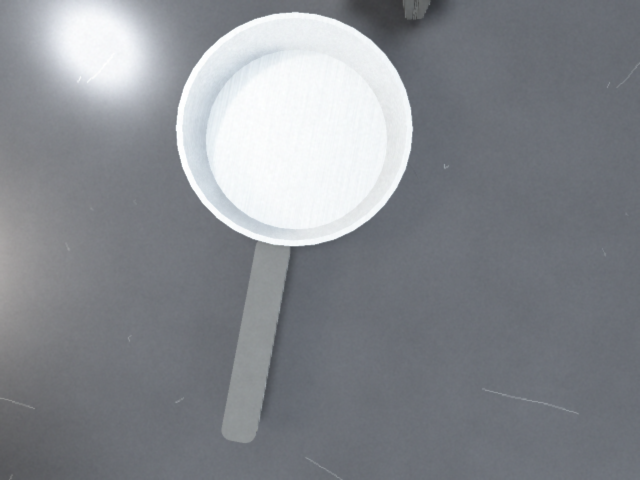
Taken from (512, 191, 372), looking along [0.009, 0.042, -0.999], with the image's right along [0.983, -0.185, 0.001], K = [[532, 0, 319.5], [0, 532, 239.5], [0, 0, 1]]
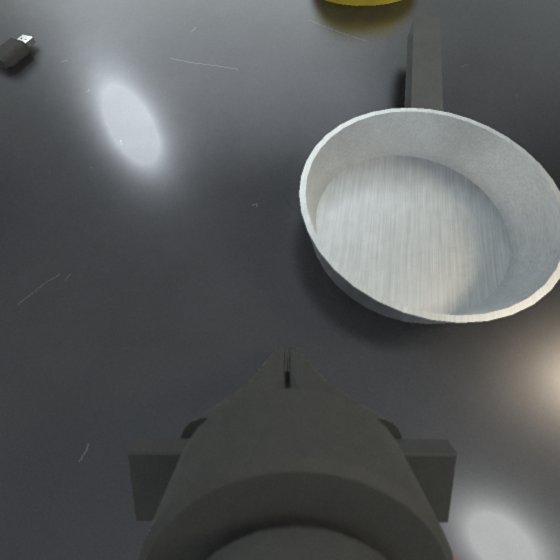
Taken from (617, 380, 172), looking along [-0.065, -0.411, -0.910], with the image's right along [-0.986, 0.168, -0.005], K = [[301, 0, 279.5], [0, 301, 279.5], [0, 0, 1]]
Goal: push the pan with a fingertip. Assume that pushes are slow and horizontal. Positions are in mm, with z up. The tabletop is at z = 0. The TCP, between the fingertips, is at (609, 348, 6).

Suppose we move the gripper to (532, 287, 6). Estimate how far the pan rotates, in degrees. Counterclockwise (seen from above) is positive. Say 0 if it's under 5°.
0

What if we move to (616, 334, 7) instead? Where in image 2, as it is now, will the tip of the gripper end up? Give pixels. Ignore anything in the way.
(268, 328)
